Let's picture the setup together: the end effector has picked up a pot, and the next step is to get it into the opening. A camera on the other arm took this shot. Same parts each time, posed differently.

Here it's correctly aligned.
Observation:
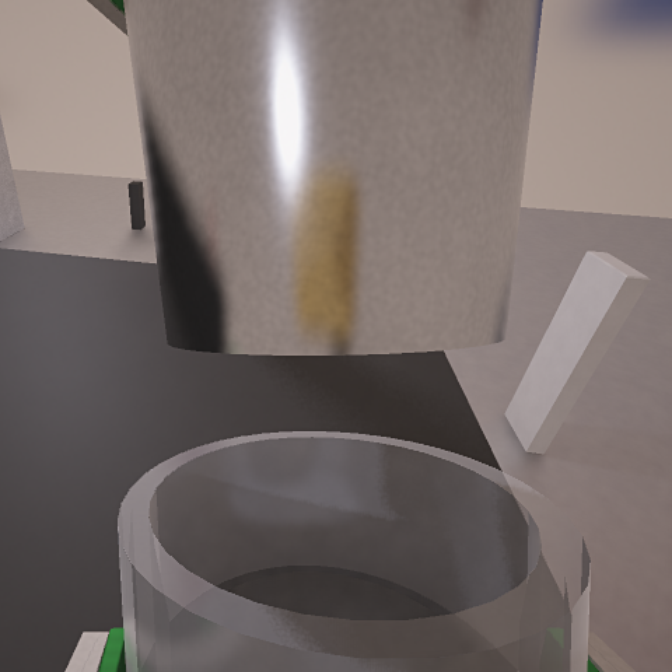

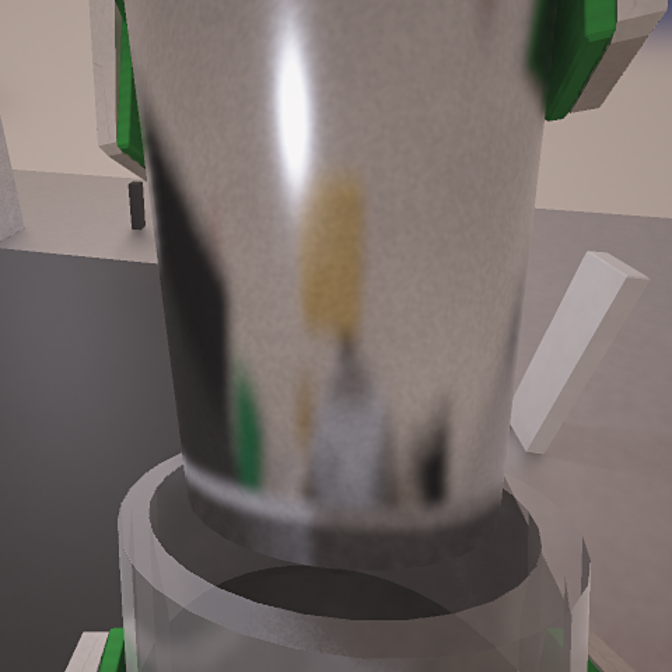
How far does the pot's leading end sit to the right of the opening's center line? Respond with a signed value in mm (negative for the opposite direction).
1

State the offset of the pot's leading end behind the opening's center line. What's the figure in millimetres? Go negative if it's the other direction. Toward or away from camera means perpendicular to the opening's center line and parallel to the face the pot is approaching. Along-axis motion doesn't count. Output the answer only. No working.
3

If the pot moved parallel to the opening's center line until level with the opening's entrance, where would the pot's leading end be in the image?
(330,482)

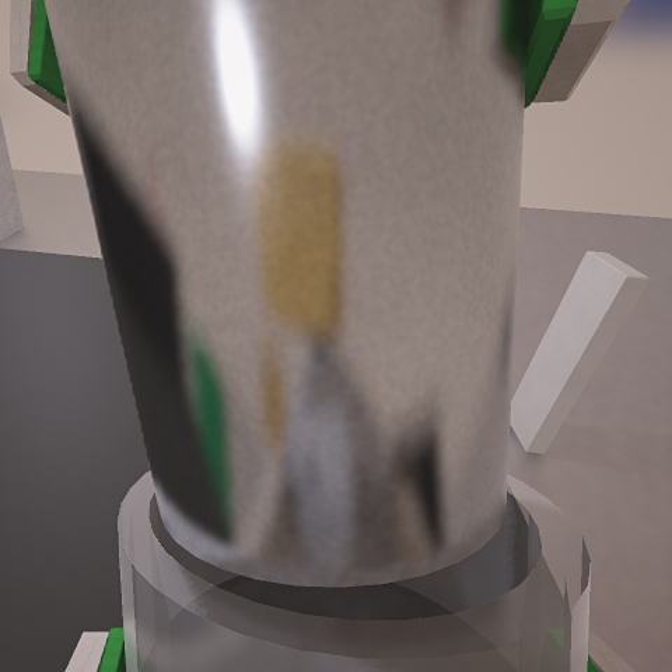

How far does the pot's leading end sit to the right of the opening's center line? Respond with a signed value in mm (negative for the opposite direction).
-1

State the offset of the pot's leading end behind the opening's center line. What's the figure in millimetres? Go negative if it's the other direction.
-3

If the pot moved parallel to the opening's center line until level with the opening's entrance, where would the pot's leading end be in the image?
(318,501)

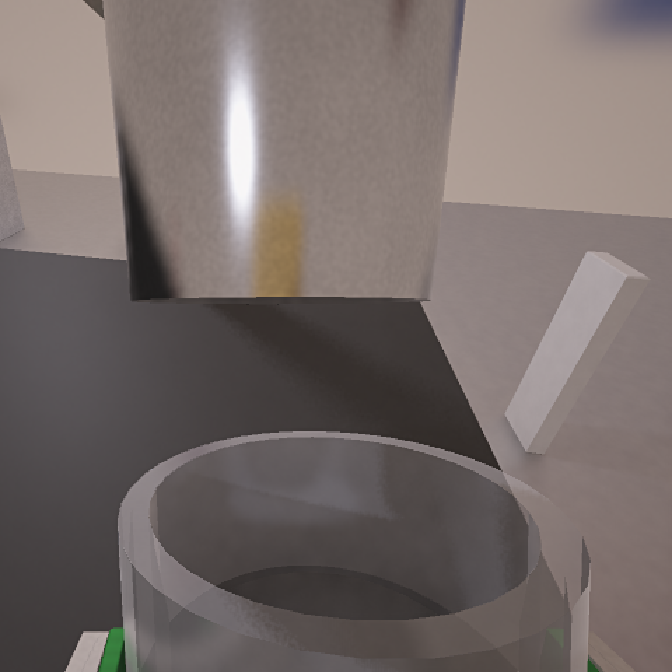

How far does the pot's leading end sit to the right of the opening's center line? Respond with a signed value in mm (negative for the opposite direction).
-7

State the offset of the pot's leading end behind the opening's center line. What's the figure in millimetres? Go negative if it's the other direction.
5

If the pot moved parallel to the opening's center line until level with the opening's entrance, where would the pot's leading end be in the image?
(279,476)

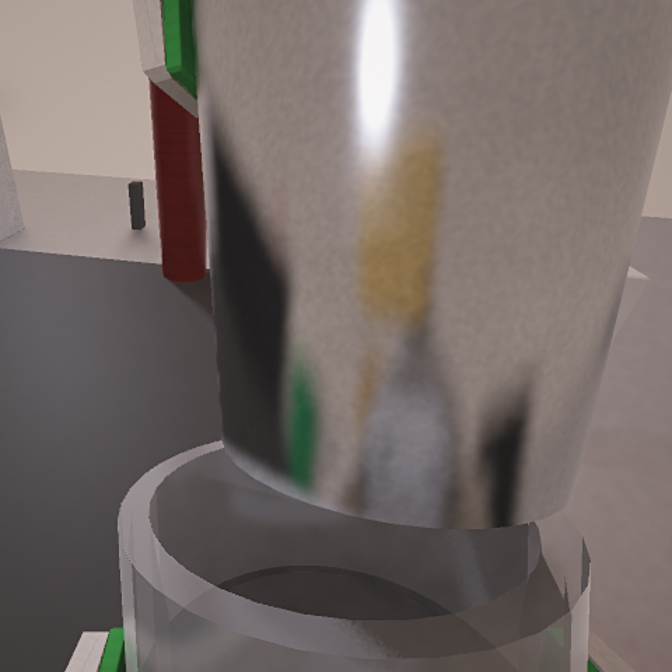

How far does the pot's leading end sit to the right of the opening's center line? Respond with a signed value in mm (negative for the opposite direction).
7

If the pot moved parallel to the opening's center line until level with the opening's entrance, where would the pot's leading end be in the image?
(377,494)

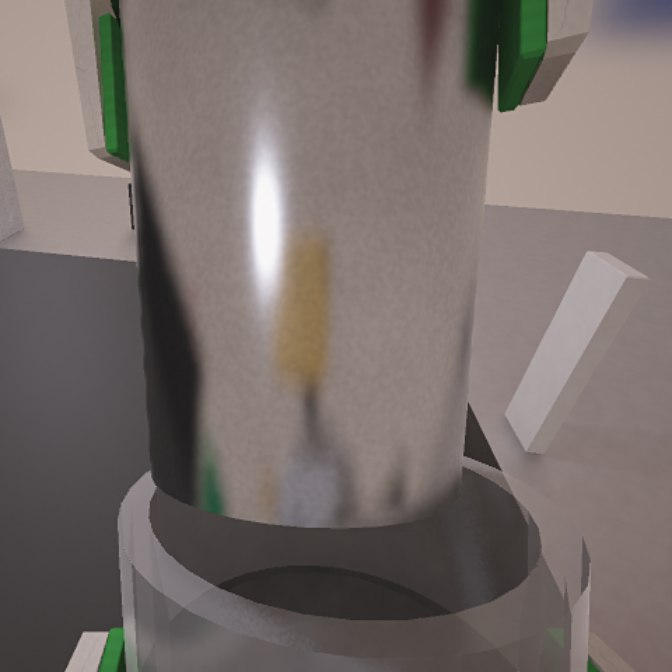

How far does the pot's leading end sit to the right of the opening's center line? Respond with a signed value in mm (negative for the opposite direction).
-4

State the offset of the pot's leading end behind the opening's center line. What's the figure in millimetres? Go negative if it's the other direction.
2

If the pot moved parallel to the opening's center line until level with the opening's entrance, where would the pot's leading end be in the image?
(296,484)

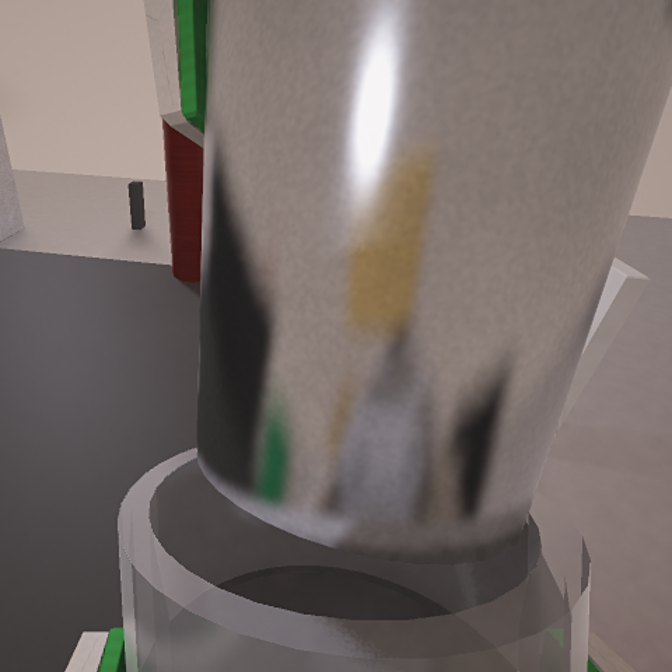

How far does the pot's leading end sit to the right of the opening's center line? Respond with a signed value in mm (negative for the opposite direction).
3

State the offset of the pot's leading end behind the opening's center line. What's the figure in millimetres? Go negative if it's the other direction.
2

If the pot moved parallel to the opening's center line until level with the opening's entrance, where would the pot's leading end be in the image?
(344,488)

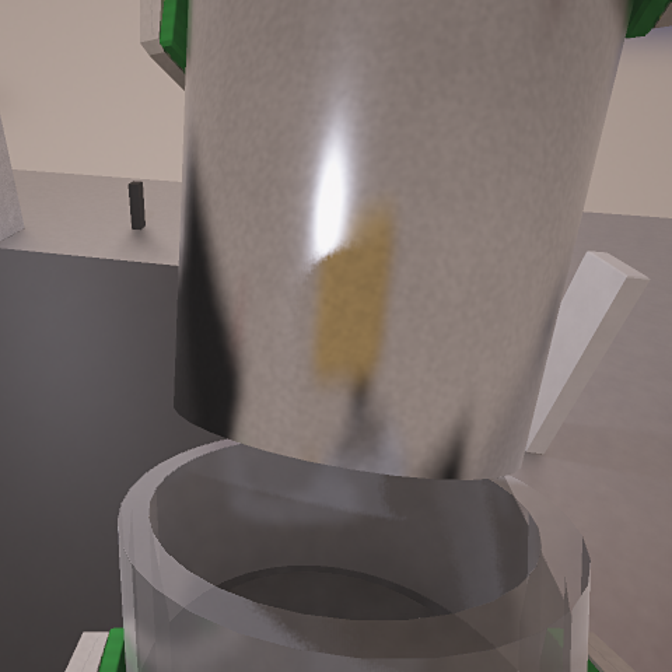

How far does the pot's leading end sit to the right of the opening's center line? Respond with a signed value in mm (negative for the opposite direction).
1

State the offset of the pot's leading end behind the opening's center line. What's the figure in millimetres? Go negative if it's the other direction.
-2

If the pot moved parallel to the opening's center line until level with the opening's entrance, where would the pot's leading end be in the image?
(332,499)
